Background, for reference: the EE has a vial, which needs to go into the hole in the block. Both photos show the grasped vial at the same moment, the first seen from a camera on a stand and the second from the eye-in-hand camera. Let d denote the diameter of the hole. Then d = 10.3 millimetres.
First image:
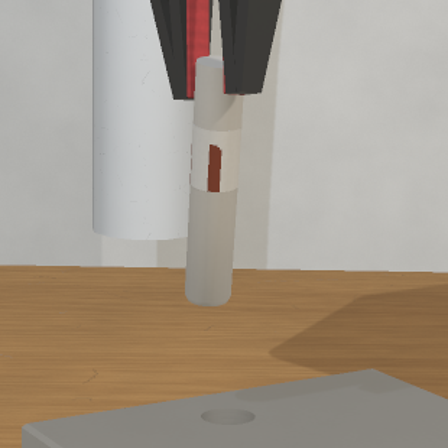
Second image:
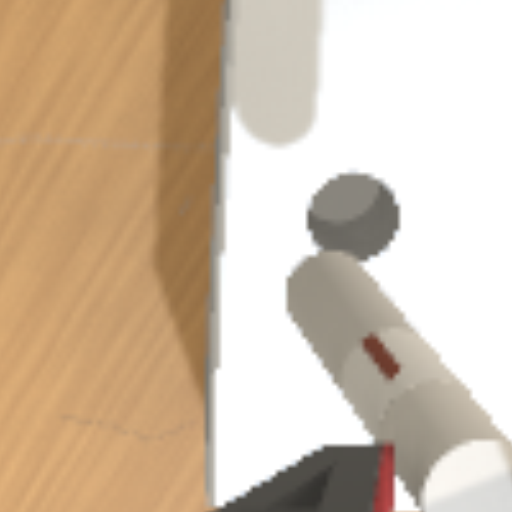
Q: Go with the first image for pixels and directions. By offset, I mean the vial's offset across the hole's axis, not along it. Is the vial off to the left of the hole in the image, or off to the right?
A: It's off to the left.
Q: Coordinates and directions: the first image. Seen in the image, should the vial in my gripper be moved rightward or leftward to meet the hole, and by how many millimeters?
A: Rightward, 4.3 mm
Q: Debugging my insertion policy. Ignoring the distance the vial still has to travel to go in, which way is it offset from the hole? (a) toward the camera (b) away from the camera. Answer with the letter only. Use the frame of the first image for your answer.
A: b
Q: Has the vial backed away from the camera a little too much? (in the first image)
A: Yes
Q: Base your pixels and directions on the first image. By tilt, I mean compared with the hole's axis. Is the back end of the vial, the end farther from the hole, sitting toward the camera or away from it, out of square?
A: Toward the camera
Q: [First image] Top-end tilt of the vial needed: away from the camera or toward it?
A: The top end needs tilting 11° away from the camera.
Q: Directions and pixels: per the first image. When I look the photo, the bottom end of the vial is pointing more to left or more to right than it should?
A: left
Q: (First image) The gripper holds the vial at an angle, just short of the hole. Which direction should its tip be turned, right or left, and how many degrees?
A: Right, 2 degrees
